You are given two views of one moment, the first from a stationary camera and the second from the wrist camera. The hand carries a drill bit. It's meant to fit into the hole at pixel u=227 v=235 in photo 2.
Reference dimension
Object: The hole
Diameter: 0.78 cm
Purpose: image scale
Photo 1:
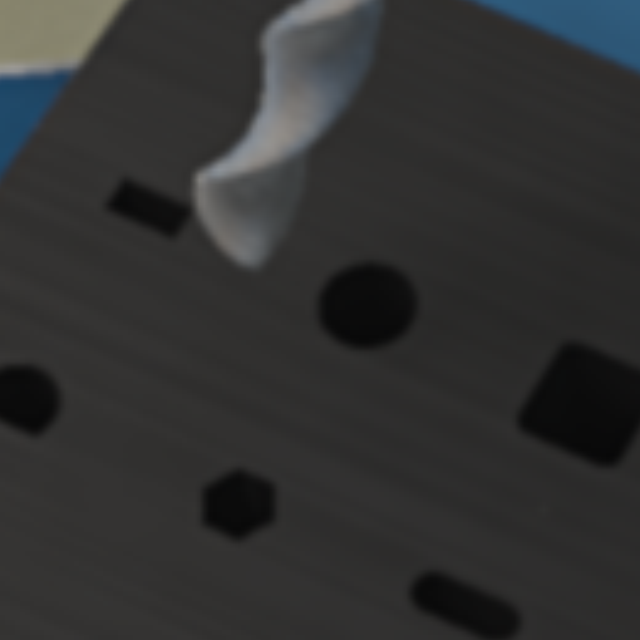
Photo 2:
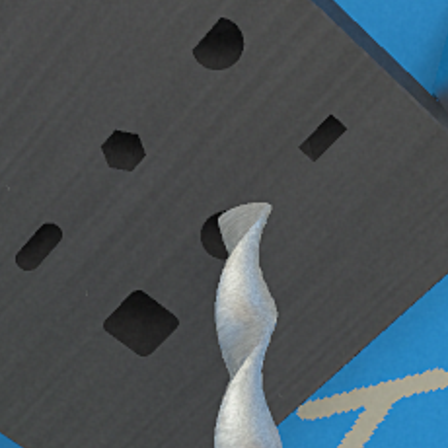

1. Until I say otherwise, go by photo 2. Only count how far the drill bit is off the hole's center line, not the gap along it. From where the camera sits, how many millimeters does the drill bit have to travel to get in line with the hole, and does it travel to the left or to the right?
3 mm, to the left
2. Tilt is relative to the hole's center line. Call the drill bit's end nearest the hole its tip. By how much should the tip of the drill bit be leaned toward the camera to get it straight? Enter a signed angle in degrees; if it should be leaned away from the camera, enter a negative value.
-23°
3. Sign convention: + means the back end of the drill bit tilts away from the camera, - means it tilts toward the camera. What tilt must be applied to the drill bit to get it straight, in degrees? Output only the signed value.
-23
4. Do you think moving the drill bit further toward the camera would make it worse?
Yes
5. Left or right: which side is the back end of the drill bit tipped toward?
Left
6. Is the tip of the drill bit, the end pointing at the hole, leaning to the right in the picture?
Yes
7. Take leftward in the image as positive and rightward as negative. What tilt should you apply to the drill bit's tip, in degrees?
3°
